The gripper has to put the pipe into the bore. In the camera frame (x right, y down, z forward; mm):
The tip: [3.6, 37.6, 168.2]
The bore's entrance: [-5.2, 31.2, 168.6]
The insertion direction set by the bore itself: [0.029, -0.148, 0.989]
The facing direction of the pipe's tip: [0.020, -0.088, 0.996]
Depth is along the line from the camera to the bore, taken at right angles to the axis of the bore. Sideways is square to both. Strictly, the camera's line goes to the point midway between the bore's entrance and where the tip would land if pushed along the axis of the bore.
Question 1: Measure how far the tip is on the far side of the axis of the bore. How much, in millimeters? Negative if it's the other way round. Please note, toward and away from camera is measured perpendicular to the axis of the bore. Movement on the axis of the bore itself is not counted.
5
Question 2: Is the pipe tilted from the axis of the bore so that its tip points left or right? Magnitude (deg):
0 degrees
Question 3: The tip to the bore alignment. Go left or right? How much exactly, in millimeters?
9 mm left
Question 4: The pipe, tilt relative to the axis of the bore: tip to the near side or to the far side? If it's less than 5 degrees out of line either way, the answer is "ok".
ok
